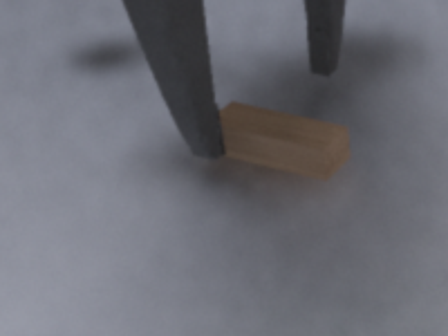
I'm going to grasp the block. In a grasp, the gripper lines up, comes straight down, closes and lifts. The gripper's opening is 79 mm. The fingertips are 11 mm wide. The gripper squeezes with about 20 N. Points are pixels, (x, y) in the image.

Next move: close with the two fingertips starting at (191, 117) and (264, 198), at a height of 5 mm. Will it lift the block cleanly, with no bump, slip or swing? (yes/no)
no
